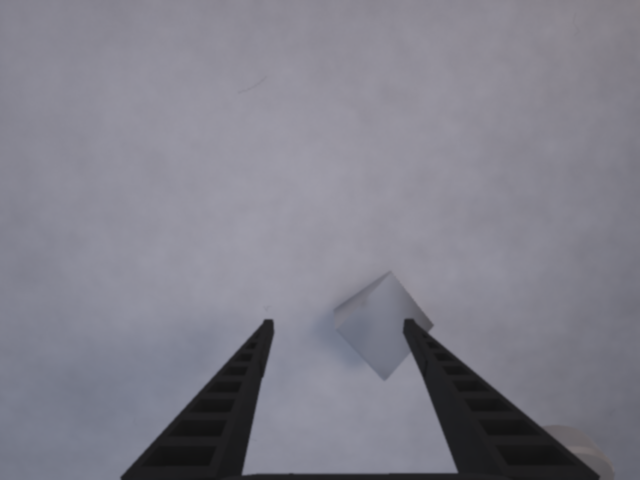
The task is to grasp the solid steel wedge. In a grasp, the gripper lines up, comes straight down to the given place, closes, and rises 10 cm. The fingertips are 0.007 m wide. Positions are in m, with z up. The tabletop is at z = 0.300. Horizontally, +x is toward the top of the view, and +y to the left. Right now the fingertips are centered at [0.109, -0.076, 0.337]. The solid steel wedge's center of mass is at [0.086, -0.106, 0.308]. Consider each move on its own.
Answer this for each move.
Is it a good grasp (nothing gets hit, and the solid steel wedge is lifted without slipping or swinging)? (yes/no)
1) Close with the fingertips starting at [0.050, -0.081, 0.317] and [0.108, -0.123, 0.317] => no
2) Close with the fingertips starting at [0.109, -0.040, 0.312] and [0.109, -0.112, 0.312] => no
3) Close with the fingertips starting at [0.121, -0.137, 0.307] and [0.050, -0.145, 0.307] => no
